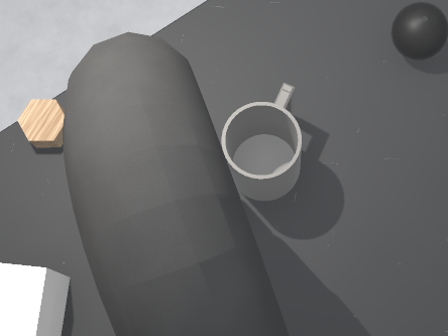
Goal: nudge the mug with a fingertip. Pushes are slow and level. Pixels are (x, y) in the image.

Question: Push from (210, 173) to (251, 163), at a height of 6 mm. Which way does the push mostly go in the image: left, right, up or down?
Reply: right

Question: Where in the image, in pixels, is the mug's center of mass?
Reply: (265, 150)

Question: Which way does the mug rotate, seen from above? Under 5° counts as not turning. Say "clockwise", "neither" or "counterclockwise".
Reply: neither
